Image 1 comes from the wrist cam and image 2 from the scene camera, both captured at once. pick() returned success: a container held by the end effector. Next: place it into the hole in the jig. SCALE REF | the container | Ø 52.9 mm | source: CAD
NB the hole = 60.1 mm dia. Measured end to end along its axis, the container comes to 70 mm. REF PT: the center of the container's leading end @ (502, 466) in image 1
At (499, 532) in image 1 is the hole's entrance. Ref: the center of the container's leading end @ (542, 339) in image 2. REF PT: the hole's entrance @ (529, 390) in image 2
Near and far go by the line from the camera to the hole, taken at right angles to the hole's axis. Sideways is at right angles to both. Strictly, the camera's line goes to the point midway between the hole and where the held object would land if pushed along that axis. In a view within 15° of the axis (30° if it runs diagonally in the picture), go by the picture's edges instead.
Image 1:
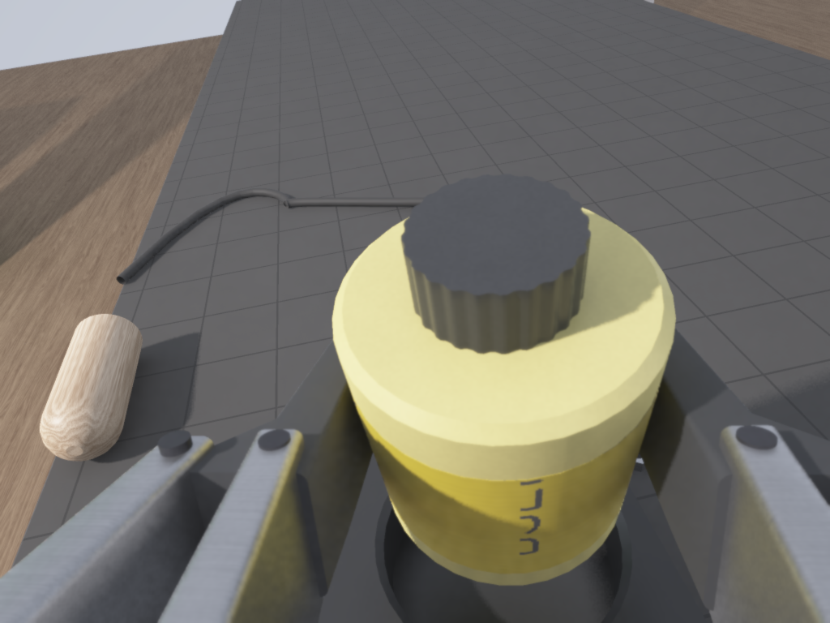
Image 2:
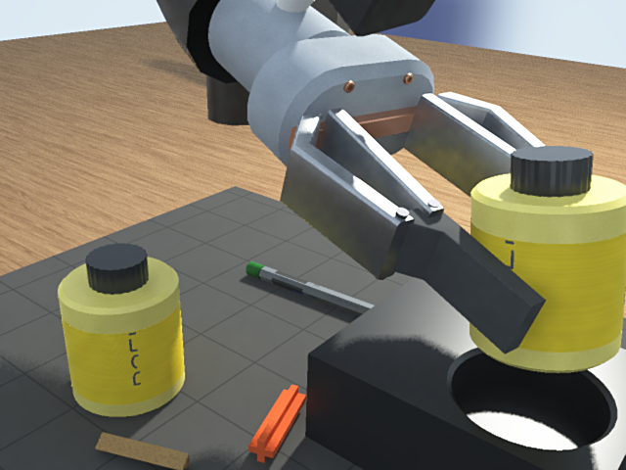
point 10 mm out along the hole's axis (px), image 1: (498, 510)
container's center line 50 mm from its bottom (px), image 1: (496, 322)
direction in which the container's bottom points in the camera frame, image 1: [0.13, 0.68, 0.73]
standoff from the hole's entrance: 25 mm
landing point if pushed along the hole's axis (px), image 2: (530, 394)
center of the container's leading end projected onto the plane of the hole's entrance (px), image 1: (504, 527)
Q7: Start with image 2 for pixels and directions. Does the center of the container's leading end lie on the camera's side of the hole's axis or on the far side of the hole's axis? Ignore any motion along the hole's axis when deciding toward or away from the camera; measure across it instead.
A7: camera's side
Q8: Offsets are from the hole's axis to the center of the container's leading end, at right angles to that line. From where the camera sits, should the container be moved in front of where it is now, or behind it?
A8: behind
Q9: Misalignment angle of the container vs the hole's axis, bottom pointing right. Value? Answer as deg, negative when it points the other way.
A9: 7.8
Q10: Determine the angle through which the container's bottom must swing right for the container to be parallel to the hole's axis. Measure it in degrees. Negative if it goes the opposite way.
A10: -7.8
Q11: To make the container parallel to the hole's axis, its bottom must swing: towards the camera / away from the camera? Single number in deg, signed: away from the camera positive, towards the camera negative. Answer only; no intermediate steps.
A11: 4.9
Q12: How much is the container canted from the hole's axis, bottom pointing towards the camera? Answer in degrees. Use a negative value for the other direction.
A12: 4.9
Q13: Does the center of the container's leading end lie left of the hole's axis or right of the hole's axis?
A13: right
